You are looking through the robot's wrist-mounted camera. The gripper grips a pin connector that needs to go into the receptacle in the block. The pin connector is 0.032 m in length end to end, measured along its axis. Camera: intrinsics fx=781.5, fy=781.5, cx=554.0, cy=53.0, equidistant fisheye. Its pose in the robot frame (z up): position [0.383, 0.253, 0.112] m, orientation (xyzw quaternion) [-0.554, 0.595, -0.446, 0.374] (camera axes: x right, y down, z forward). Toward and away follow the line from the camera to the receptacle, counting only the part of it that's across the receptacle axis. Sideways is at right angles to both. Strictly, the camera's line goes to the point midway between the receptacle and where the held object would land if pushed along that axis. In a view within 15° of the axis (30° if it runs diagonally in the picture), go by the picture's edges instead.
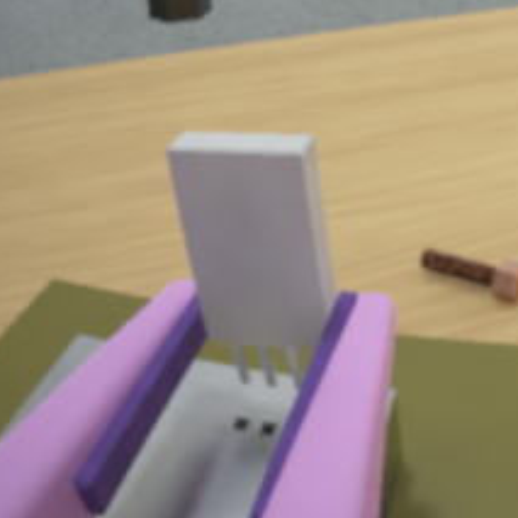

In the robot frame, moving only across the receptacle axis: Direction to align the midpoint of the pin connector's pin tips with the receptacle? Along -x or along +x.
-x

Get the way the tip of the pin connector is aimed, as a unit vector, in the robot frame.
[-0.04, -0.04, -1.00]

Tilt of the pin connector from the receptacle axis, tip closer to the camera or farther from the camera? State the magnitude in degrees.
3° closer

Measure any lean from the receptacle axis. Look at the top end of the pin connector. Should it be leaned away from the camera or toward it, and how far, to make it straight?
Toward the camera, 3 degrees

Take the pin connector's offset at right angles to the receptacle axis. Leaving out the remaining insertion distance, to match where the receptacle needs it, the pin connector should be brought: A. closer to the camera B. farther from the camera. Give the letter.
A

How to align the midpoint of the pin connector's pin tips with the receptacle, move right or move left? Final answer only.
Left

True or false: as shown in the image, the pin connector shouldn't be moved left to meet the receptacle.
False

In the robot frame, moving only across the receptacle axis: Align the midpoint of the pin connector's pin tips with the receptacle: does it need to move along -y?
No

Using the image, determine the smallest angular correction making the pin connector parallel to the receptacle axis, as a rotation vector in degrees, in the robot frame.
[3, -2, 0]

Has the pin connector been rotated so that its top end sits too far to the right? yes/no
no

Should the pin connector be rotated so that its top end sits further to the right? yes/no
yes
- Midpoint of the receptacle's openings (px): (280, 430)
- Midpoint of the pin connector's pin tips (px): (286, 385)
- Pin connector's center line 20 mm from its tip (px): (256, 243)
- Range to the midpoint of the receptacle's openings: 9.7 cm
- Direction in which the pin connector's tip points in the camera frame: [0.00, 0.96, 0.29]
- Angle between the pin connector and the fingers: 90°
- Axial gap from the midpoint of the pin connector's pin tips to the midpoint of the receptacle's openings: 3.9 mm
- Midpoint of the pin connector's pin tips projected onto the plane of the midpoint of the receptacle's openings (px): (291, 408)
